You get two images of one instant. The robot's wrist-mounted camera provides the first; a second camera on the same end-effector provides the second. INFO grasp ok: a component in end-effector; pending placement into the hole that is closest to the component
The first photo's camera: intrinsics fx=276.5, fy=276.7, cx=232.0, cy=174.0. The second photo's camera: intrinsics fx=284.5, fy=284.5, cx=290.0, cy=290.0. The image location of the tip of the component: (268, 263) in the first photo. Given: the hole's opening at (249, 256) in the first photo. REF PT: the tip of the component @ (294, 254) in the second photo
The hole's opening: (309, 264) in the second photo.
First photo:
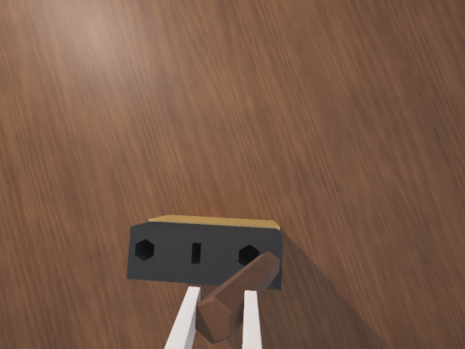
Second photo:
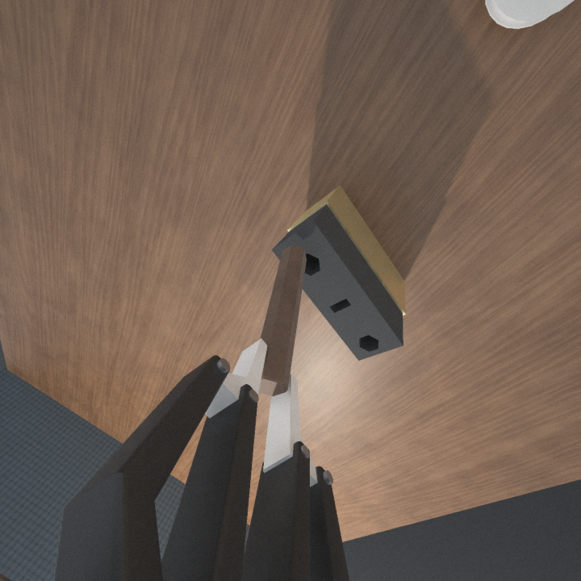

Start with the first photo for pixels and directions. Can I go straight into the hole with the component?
No. Tilt the component's back end 16° right, pivoting on its tip. Move the component 14.9 mm left and 2.3 mm up in the image. Then push it straight in.
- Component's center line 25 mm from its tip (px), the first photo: (260, 271)
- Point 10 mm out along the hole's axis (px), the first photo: (249, 259)
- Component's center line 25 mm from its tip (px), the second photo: (290, 276)
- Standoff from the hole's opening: 11.5 mm
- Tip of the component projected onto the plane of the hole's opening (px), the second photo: (299, 248)
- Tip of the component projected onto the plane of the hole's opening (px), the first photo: (267, 260)
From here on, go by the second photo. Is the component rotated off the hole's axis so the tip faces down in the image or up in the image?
Up
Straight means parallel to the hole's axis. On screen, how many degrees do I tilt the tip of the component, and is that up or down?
12°, down
